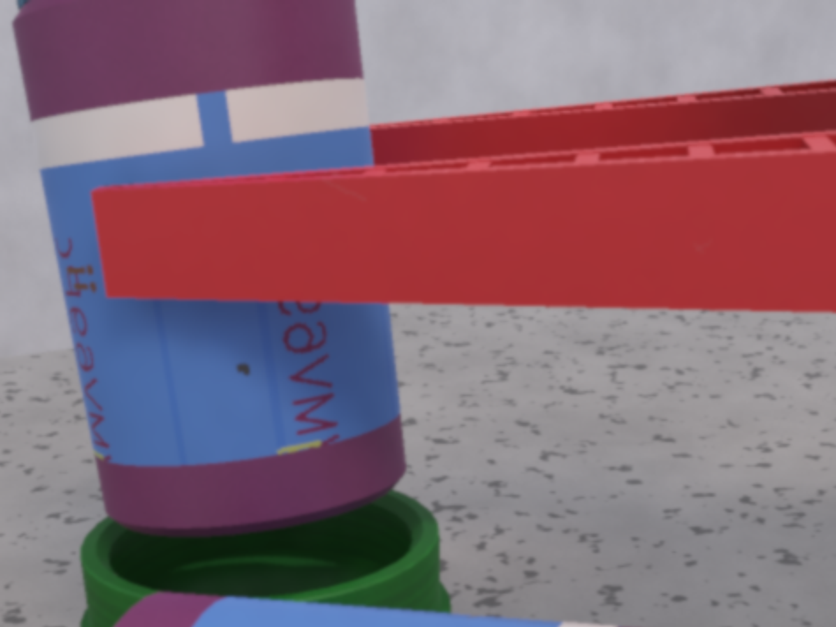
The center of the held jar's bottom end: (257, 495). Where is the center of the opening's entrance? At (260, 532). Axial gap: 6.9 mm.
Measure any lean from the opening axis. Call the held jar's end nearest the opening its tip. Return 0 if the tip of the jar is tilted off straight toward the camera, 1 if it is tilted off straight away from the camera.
0

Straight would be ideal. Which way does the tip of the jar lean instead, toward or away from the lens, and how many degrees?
Toward the lens, 6°

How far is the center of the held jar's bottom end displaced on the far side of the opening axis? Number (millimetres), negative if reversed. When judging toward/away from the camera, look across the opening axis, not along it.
0.2

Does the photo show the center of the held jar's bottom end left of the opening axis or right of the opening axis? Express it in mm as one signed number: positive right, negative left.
0.1

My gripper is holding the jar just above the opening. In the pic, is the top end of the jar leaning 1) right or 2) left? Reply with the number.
2

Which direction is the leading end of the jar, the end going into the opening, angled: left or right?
right

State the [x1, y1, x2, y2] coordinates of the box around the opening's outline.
[107, 482, 411, 592]

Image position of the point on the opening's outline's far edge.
(256, 483)

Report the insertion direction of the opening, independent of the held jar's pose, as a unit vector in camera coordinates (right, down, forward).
[0.04, 0.89, 0.45]

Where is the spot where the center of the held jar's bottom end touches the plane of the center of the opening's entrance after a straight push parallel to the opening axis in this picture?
(260, 531)

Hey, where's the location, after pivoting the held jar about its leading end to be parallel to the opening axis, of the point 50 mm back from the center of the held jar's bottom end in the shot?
(235, 204)
